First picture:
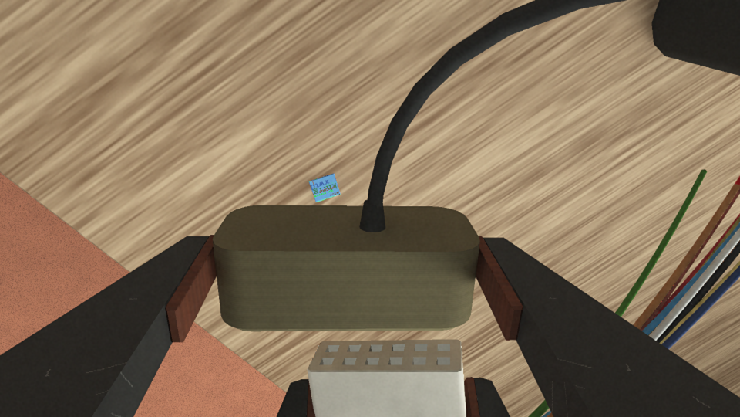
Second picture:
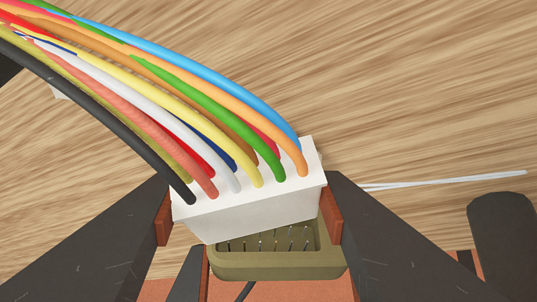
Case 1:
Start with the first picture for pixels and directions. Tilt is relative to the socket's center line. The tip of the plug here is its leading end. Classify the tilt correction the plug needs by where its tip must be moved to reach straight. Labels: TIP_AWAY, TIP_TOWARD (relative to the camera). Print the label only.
TIP_TOWARD
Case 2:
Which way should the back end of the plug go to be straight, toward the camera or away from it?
Away from the camera, by 7°.
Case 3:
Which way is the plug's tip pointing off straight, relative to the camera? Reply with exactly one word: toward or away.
away
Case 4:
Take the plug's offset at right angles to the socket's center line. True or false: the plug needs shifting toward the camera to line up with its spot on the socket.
True
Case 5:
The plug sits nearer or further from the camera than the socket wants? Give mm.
Further, 1.6 mm.
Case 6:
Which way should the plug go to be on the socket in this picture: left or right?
left
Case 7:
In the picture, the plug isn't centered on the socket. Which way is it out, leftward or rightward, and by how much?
Rightward, 4.3 mm
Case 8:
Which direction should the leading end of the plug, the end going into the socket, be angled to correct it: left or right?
right
